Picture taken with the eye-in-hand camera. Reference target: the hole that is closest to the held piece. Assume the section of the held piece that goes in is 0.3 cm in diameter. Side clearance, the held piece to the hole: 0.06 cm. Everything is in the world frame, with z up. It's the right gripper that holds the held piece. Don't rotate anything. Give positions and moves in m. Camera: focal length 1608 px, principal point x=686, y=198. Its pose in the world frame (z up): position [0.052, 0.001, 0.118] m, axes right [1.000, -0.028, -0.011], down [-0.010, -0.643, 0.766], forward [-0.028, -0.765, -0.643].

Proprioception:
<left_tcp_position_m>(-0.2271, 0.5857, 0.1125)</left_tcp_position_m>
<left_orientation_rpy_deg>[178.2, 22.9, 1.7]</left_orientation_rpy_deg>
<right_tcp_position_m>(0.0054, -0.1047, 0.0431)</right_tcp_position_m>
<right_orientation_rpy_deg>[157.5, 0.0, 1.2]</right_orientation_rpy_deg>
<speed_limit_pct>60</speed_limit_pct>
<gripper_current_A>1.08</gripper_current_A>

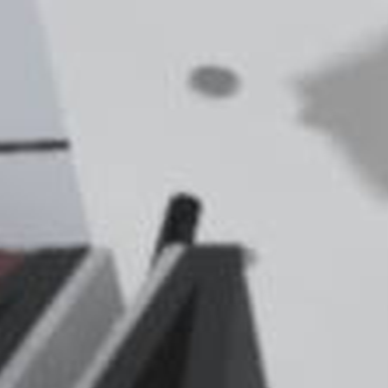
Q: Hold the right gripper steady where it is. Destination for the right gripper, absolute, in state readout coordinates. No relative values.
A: (0.0054, -0.1047, 0.0431)

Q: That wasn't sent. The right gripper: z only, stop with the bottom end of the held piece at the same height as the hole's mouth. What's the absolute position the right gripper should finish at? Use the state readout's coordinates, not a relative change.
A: (0.0054, -0.1047, 0.0318)

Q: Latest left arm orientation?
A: [178.2, 22.9, 1.7]
